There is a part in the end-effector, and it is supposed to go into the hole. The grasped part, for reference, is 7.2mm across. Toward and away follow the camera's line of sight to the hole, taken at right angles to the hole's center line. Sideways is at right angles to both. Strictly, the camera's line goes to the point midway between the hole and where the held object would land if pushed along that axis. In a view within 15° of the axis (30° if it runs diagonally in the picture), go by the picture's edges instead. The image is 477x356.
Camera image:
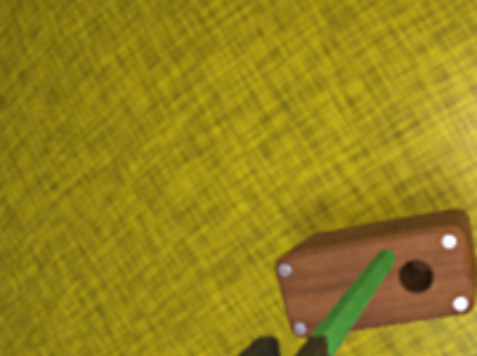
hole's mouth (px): [416, 276]
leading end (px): [392, 249]
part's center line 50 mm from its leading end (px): [364, 286]
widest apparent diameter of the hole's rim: 35 px
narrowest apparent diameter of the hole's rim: 34 px
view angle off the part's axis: 16°

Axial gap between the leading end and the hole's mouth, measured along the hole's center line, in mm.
Hard to tell at this size: probably 0 to 6 mm. A closer look would settle it.
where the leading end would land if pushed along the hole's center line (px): [393, 249]
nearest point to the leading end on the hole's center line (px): [415, 277]
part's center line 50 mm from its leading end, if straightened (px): [365, 286]

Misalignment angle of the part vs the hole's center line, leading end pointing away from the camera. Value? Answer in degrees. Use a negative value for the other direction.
0

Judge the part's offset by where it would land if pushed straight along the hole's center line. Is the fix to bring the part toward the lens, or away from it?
Away from the lens, 5 mm.

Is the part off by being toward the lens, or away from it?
Toward the lens, 5 mm.
